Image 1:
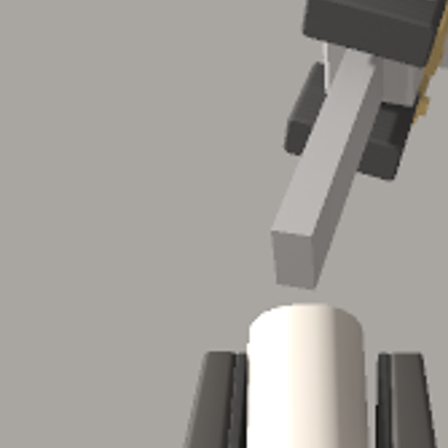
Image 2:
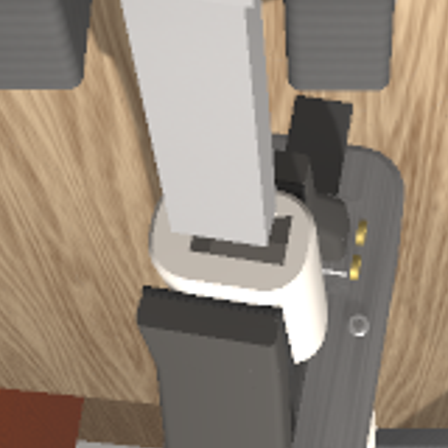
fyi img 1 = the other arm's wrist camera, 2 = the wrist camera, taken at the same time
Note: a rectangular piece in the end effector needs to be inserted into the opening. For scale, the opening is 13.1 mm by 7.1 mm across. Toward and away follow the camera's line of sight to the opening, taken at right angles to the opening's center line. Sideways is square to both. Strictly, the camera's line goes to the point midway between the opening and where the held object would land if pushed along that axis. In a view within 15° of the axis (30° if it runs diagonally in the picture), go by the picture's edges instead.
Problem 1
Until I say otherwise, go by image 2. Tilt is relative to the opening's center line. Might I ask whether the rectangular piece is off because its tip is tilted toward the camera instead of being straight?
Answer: Yes

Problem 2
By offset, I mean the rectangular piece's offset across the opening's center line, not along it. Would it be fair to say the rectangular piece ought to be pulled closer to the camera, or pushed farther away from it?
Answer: pushed

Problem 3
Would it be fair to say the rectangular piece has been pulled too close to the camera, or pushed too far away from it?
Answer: pulled

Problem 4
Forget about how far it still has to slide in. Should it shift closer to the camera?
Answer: No

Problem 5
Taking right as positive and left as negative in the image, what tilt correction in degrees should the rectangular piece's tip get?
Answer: 7°

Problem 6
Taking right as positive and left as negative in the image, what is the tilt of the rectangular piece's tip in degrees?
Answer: -7°

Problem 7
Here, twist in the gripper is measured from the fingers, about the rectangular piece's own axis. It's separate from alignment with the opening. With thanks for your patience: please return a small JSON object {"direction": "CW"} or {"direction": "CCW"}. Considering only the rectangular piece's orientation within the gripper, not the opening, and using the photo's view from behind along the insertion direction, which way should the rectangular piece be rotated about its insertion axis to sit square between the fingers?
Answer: {"direction": "CCW"}

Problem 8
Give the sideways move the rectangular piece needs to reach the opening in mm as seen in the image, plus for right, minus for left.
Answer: +1.3 mm

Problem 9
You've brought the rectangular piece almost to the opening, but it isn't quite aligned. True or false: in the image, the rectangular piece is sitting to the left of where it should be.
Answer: True
